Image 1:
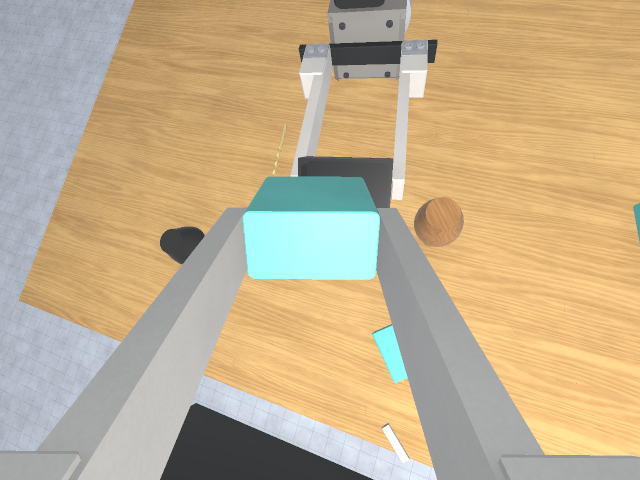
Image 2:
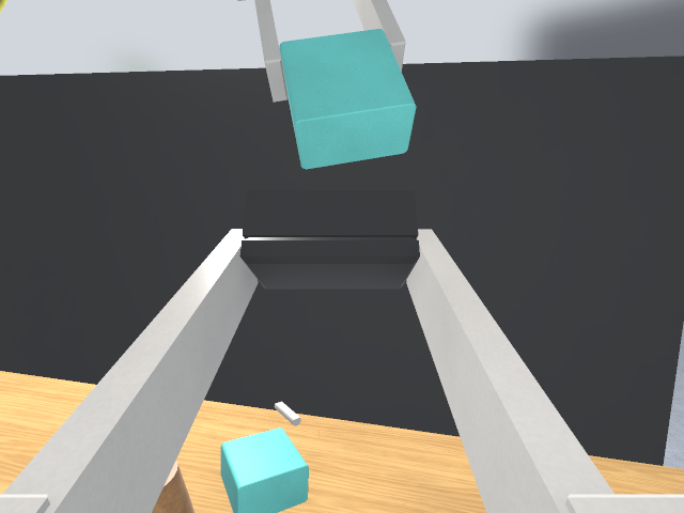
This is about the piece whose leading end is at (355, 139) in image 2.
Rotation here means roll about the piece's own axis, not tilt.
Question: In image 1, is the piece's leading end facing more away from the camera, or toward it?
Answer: away
